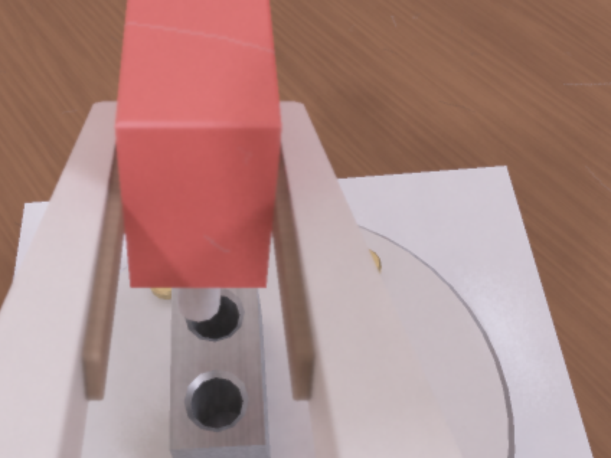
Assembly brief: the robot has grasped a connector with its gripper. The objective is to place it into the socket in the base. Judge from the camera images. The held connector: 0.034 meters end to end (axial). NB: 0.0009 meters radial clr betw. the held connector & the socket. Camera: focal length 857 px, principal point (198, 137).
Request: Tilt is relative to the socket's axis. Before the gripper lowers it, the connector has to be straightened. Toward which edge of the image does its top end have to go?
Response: Left
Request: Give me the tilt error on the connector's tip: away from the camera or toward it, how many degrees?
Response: Toward the camera, 4°
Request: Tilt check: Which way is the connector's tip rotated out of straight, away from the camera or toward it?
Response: The tip is rotated 4° toward the camera.
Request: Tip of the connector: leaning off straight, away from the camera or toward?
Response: Toward
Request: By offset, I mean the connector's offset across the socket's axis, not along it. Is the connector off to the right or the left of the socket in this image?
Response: The right
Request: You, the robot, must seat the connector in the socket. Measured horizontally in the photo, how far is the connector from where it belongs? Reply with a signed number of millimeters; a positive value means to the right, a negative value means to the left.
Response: +0.7 mm
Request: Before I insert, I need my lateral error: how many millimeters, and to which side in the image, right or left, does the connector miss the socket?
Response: 0.7 mm, right
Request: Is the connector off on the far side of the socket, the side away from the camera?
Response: Yes
